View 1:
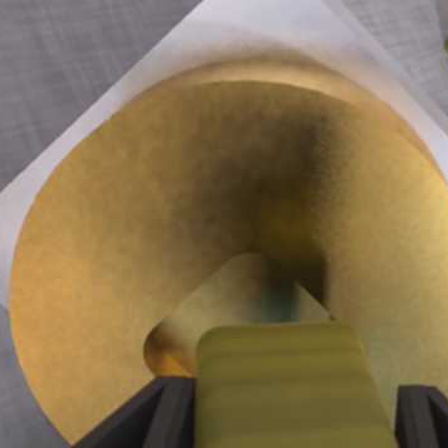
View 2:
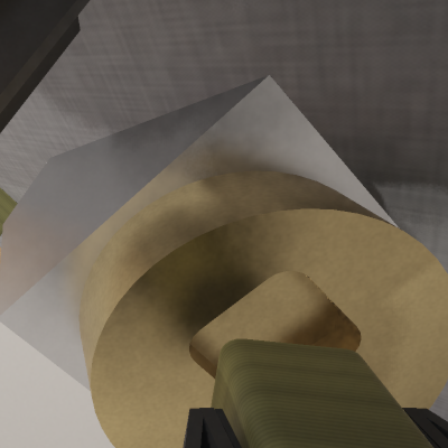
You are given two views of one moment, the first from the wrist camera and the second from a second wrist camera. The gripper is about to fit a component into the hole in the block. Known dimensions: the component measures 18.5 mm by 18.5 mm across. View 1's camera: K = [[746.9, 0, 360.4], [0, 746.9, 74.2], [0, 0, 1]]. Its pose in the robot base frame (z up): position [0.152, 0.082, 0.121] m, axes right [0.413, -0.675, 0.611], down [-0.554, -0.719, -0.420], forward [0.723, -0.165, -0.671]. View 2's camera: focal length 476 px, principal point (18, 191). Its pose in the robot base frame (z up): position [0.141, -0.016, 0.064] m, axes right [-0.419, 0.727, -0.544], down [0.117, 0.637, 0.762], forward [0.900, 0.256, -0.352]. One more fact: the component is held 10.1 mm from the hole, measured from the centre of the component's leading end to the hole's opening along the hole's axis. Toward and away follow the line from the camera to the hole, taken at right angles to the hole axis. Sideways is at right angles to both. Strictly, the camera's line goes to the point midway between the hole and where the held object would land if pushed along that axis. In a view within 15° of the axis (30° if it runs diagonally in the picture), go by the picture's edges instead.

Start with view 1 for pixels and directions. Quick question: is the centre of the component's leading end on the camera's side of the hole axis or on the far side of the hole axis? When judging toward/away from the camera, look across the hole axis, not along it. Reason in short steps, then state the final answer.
View 1: leading end at (276, 393), hole at (250, 352)
View 2: leading end at (281, 398), hole at (274, 344)
Let g be the gap along the axis, d the offset away from view 1's camera, and s the offset to the right in view 1
s ≈ 3.8 mm
In view 1 it looks 3.9 mm out along the axis: 0.52 g + 0.85 d - 0.03 s = 3.9
In view 2 it looks 6.3 mm out along the axis: 0.73 g - 0.5 d - 0.47 s = 6.3
Solving: g = 10.1 mm, d = -1.4 mm
Answer: camera's side

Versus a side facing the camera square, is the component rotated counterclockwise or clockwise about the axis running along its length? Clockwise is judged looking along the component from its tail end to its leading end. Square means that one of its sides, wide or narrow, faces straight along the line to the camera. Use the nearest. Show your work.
Across its leading end, its midline runs from (194, 399) to (354, 388)
Square to the camera, that would run from (195, 411) to (354, 376)
So it's rolled about 10° clockwise
Answer: clockwise

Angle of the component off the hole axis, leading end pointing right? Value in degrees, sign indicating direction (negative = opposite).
-10

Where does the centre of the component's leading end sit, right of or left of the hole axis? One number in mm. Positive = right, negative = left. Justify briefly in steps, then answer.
Leading end at (276, 393), hole at (250, 352)
Gap along the axis ≈ 10.1 mm
Pushed straight in, it lands at (281, 346)
Its miss has a component of 29.3 px right
Scale that way ≈ 7.77 px/mm
Offset = 29.3 / 7.77 = 3.8 mm
Answer: 3.8

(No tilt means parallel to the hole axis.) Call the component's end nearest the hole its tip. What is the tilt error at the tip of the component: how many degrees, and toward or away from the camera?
3° toward the camera
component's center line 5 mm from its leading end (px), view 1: (280, 423)
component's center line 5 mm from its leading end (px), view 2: (294, 425)
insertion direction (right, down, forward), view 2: [0.00, -0.37, 0.93]
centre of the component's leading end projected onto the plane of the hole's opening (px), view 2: (249, 349)
